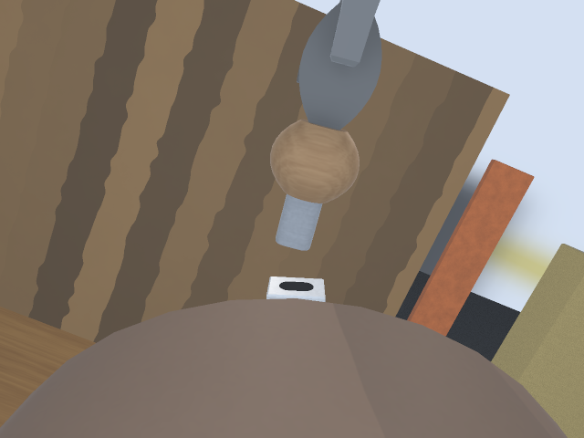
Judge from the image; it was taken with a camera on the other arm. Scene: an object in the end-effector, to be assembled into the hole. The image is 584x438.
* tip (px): [292, 244]
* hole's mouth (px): [296, 286]
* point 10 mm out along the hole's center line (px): [298, 249]
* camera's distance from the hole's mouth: 10.5 cm
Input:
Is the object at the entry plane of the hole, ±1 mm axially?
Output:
no
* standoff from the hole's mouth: 12.5 mm
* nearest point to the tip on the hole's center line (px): [298, 239]
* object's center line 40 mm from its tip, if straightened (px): [300, 62]
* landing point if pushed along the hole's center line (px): [290, 292]
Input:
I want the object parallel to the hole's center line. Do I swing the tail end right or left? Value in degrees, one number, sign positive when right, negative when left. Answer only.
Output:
-11.6
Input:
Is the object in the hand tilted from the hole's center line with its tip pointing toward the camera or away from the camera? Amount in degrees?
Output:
away, 0.6°
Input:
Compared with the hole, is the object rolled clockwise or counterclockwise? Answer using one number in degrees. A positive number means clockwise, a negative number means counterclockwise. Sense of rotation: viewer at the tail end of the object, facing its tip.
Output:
3.0
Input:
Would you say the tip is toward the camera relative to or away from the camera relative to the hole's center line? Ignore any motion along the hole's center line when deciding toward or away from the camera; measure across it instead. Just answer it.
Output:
toward
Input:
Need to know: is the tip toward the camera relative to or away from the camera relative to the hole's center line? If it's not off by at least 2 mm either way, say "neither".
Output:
toward
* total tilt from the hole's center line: 11.7°
